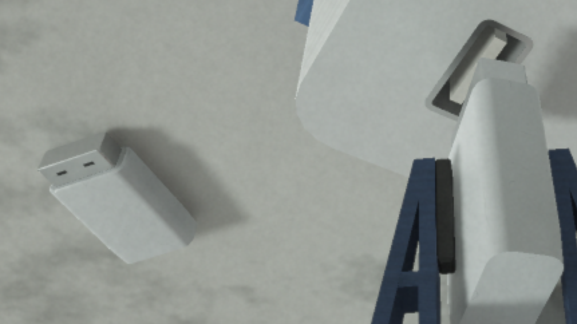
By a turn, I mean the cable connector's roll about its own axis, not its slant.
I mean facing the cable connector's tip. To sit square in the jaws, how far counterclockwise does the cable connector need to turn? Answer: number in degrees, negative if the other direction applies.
-19
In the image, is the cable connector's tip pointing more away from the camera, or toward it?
Away
